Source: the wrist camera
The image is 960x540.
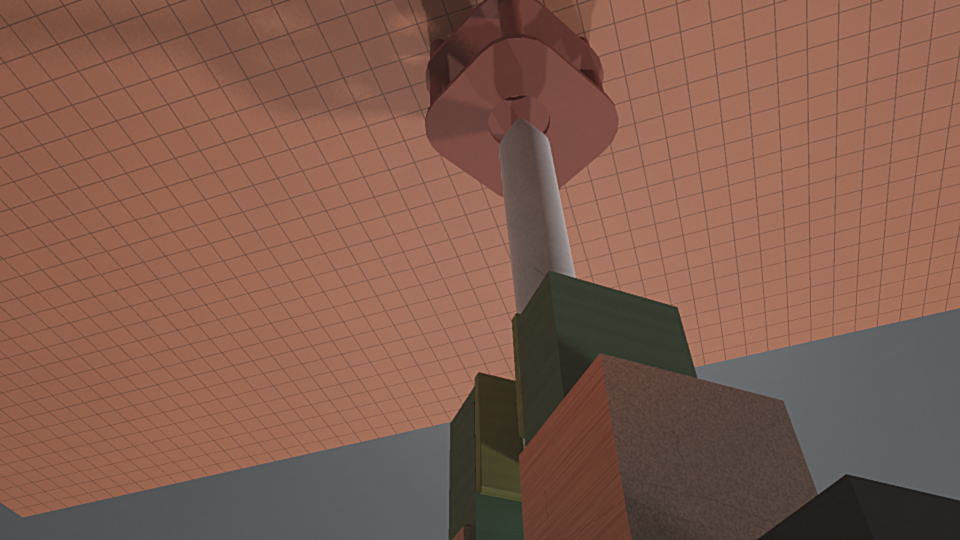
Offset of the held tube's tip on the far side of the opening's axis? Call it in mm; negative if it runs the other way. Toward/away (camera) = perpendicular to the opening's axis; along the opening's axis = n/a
-0.4
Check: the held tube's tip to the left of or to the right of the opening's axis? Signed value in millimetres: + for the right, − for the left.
0.2
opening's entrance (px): [519, 122]
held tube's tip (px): [520, 123]
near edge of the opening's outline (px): [515, 95]
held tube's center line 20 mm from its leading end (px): [528, 177]
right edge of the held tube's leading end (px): [526, 122]
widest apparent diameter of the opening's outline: 62 px
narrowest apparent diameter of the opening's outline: 52 px
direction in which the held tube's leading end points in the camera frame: [-0.05, -0.69, 0.72]
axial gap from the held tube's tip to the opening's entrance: 1.0 mm
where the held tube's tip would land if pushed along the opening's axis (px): [519, 121]
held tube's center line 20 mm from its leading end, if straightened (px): [528, 177]
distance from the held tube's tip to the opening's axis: 0.5 mm
